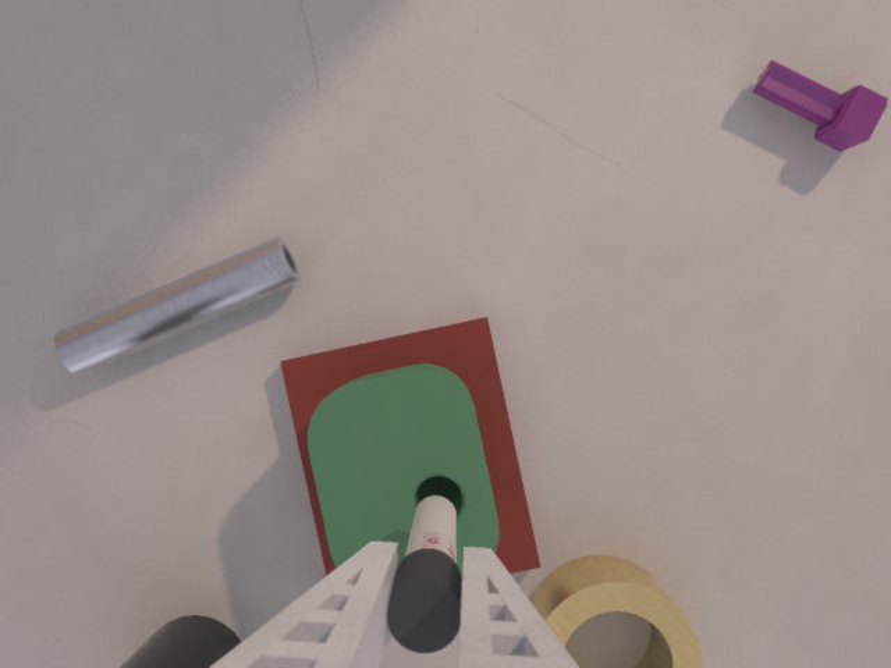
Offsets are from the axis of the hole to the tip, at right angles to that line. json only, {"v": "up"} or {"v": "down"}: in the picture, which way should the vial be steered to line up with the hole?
{"v": "up"}
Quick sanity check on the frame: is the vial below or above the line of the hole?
Below
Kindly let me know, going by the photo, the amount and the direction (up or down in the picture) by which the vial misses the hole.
Down, 0.9 mm
